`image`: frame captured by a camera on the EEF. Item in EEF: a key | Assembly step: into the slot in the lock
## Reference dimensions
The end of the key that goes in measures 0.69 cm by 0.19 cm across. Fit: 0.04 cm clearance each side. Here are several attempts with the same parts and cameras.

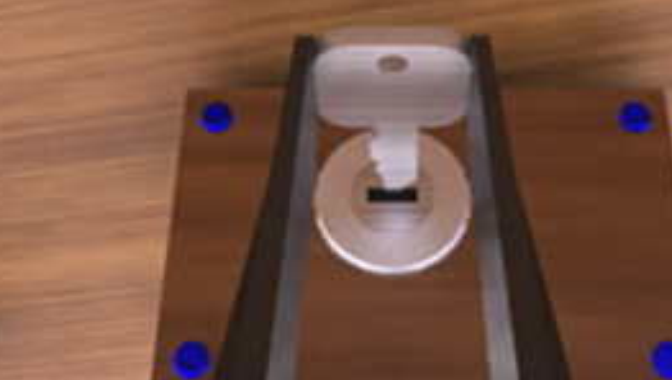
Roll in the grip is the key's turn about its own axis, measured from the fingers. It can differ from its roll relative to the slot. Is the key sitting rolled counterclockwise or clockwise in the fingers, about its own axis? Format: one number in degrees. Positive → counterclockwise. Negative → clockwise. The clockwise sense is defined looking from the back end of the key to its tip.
0
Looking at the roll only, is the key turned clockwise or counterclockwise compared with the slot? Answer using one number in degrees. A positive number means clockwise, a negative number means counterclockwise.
0
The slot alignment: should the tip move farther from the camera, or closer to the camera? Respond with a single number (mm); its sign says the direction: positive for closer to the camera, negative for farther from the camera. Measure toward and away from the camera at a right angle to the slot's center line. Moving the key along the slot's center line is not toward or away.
0.0
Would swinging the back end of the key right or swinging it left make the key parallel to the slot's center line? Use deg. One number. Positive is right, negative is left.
0
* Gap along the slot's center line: 3.9 mm

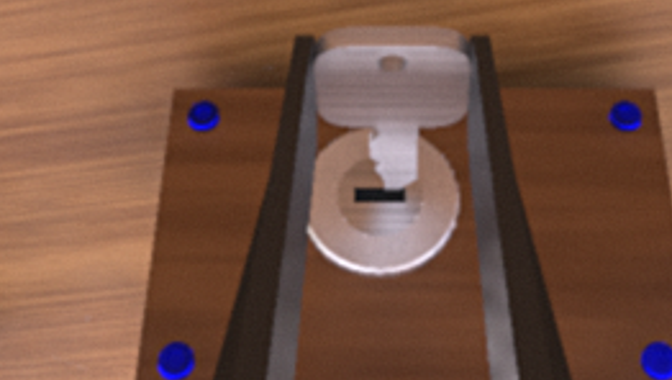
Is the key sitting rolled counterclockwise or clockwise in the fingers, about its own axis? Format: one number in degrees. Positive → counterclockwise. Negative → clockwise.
0
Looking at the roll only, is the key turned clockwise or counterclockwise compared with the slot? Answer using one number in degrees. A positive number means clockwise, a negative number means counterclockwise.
0
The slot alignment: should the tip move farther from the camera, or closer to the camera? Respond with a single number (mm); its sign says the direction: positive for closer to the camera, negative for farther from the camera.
0.8
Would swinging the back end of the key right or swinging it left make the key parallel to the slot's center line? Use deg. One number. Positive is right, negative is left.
0
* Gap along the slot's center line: 2.3 mm

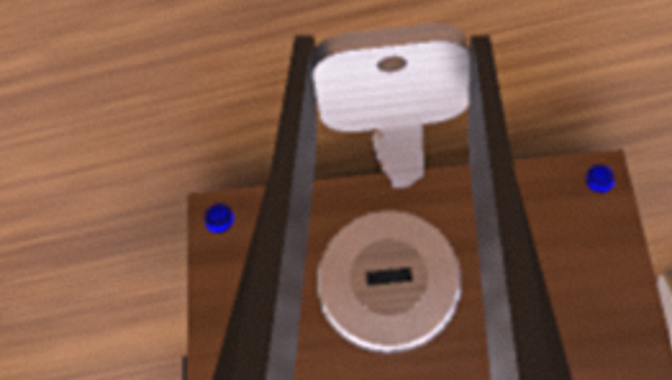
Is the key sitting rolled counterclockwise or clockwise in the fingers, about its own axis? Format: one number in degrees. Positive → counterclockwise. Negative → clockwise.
6
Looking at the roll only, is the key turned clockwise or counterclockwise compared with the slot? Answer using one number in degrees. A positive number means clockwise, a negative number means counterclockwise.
0
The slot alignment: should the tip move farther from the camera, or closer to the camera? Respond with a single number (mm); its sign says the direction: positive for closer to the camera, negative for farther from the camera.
2.3
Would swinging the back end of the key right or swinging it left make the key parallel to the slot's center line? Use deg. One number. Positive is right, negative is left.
2
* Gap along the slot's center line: 29.0 mm

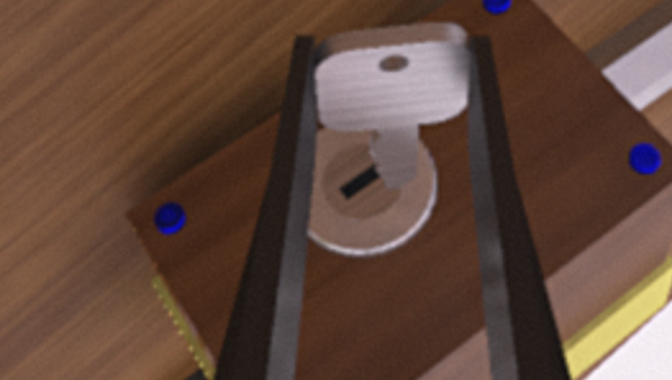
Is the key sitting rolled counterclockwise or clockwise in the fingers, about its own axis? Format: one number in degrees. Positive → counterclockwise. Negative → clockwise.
7
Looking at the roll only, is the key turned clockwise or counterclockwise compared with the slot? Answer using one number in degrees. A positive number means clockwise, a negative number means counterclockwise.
28
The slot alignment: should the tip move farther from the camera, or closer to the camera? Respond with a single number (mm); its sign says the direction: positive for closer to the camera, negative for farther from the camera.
-7.3
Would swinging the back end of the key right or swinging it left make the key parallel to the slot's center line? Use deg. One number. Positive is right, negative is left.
-4
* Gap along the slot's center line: 13.1 mm

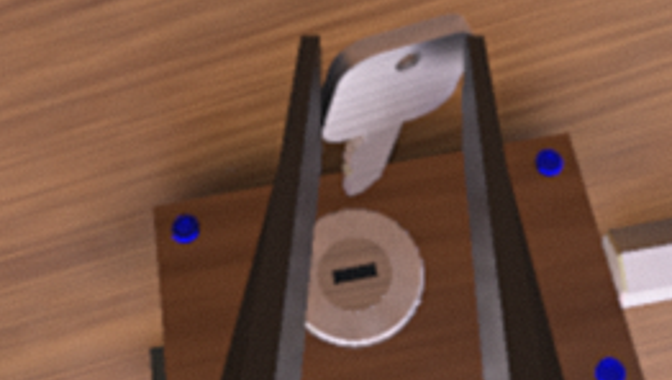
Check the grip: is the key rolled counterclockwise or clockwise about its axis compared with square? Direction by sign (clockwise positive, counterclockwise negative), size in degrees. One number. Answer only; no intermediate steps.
-26
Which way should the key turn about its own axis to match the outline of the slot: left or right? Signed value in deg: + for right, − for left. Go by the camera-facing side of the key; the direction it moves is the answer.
-15
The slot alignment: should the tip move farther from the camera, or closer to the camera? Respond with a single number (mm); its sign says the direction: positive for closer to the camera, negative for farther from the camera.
-1.3
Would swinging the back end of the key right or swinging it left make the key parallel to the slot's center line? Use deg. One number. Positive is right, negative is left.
-12
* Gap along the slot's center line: 38.3 mm

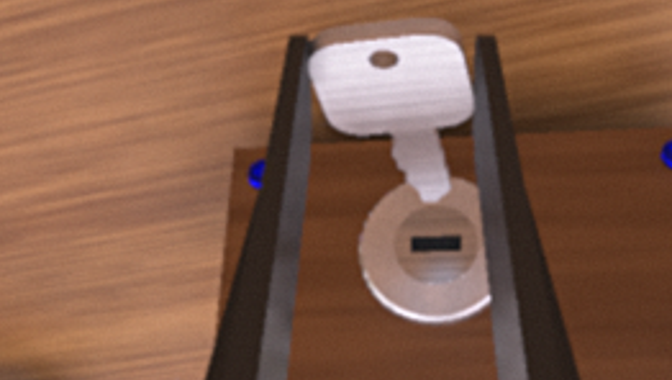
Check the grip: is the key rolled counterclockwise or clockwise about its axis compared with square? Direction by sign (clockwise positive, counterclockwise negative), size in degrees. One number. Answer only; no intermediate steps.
0
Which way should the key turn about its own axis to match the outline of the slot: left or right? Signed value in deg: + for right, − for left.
0
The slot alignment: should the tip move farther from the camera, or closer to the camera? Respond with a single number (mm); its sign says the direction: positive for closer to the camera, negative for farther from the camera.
1.7
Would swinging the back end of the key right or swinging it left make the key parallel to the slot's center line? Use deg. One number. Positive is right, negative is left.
5
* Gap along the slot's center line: 11.7 mm
